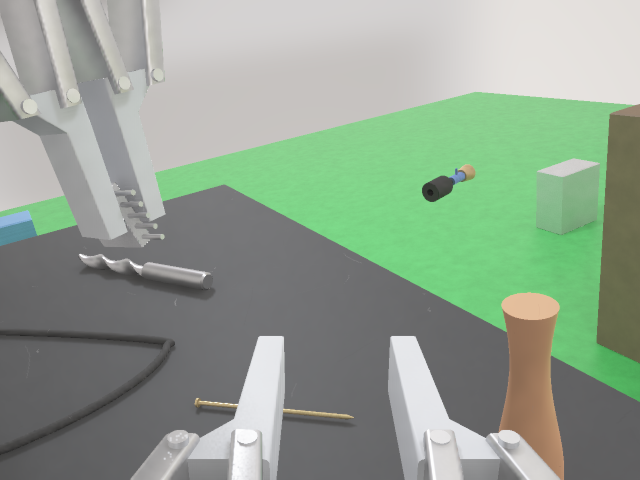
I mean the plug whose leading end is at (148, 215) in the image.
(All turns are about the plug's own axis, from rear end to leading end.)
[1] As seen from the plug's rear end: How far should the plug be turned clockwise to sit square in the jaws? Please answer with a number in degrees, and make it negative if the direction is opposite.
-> -16
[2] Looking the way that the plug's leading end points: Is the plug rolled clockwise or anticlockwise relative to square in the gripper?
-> clockwise
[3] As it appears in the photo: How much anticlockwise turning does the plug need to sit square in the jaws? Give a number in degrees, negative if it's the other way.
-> -16
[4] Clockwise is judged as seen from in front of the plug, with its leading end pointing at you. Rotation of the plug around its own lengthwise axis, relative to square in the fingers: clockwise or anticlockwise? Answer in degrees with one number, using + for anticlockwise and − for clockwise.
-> 16
